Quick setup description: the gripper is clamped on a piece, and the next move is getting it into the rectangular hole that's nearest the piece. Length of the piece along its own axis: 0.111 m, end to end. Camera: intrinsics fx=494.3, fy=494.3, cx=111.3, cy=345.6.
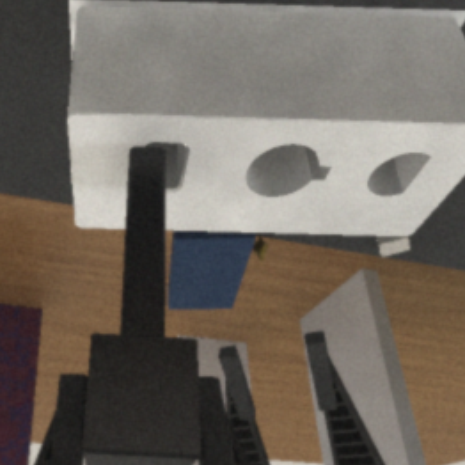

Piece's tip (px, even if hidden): (145, 167)
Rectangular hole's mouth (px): (163, 168)
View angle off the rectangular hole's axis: 45°
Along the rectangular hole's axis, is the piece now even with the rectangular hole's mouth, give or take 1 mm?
Yes
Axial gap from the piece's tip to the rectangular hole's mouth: 0.3 mm
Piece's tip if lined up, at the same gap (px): (163, 169)
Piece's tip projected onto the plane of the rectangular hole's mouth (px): (145, 167)
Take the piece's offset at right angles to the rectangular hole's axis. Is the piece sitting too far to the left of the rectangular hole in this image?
Yes
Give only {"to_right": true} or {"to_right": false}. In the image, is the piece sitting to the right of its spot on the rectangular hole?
{"to_right": false}
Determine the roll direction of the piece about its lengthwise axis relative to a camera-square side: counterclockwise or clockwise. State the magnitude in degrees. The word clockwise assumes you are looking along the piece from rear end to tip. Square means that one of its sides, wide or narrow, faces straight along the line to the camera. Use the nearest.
Clockwise, 3°
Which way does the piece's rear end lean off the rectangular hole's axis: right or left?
Left
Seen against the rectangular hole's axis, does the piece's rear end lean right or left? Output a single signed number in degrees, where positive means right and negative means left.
-2
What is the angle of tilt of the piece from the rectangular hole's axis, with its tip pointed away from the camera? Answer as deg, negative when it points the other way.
0
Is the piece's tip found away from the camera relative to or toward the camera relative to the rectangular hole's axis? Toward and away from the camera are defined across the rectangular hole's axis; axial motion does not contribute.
Toward
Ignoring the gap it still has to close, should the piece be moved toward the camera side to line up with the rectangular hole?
No
